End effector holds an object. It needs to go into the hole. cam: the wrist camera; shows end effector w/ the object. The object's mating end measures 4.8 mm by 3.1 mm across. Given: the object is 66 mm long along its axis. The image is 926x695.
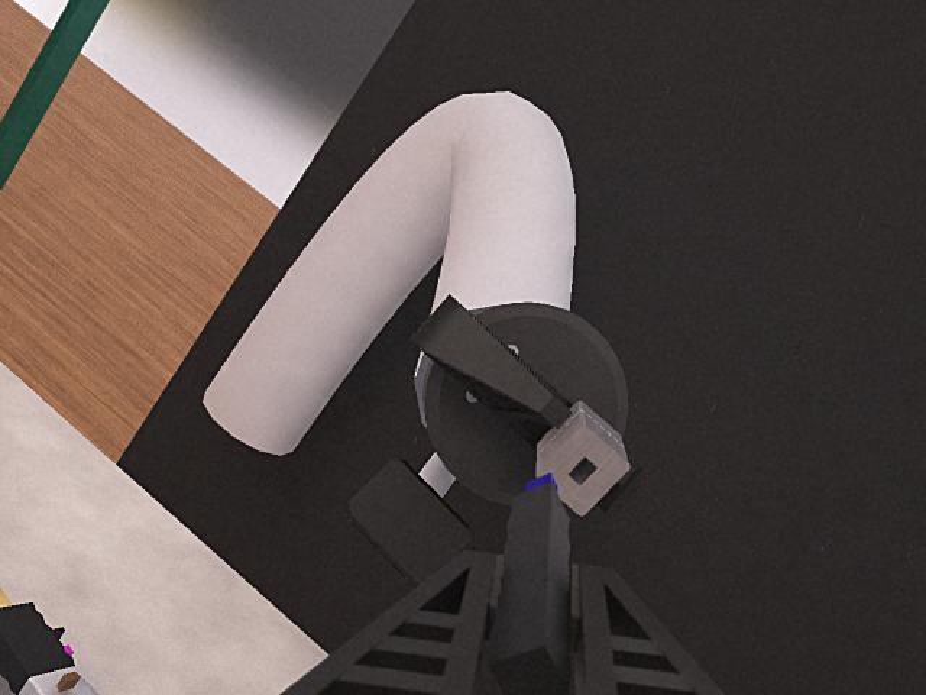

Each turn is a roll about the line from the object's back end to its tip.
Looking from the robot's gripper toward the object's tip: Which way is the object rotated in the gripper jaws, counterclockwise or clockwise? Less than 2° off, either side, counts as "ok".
counterclockwise

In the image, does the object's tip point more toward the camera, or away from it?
away

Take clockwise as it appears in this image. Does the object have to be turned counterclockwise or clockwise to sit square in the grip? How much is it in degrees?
30° clockwise

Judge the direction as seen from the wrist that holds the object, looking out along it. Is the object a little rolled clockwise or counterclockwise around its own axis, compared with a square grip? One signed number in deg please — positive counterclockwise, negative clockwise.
30
